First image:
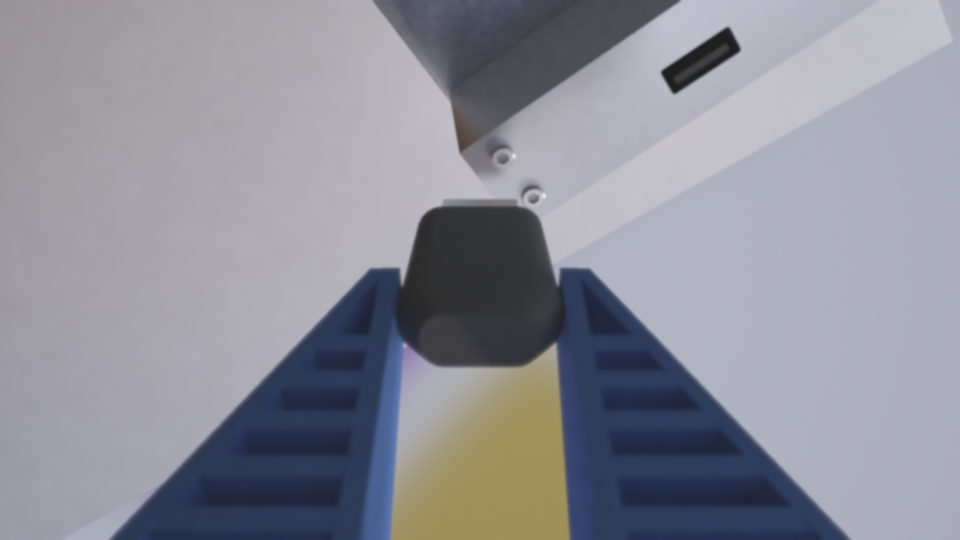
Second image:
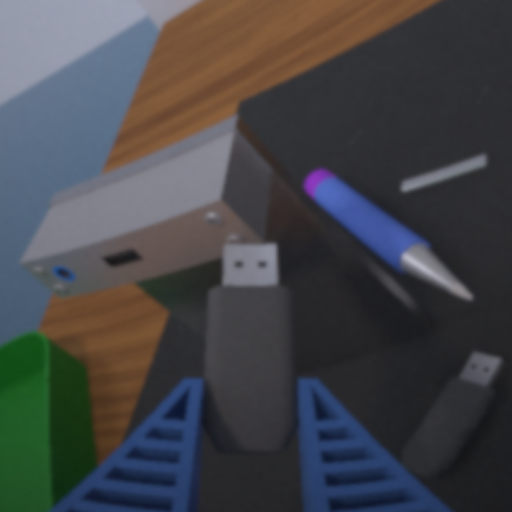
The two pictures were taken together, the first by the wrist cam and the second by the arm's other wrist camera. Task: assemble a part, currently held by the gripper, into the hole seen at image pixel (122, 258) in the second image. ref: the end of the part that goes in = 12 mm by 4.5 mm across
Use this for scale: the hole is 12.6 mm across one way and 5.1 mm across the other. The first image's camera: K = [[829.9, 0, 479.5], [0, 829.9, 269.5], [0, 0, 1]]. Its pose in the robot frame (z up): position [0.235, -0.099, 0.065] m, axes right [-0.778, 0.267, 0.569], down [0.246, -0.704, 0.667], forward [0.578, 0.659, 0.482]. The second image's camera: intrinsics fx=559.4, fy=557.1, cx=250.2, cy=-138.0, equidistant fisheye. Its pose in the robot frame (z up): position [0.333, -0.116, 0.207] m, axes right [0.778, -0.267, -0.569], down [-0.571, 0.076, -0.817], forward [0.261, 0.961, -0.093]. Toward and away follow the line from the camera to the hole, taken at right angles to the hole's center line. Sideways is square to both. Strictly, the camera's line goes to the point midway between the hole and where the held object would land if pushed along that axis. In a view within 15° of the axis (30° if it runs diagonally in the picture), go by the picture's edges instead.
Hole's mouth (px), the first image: (700, 61)
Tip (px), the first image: (480, 212)
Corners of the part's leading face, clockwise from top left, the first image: (442, 198), (517, 198), (516, 225), (443, 225)
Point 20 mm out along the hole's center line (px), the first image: (745, 106)
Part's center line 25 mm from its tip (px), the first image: (480, 261)
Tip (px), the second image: (250, 248)
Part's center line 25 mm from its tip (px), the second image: (250, 342)
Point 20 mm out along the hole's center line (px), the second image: (101, 312)
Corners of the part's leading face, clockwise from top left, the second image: (224, 243), (276, 243), (276, 251), (225, 251)
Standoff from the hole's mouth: 8.1 mm
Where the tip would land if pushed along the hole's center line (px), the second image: (253, 224)
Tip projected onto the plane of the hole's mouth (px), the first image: (475, 189)
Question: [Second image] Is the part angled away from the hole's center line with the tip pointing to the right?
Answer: No
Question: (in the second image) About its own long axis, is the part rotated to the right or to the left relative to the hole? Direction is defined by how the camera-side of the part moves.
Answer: Right
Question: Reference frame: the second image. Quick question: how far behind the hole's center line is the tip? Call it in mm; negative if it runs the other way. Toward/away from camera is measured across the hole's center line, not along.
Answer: -28.6
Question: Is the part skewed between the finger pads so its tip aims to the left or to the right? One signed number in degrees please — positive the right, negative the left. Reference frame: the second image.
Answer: 0
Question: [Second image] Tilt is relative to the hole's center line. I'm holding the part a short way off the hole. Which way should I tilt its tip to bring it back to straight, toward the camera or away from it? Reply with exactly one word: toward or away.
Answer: away
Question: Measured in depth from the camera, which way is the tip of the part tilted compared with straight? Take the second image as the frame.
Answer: Toward the camera
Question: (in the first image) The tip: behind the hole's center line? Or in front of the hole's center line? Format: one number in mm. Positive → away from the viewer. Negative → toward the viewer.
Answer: +1.3
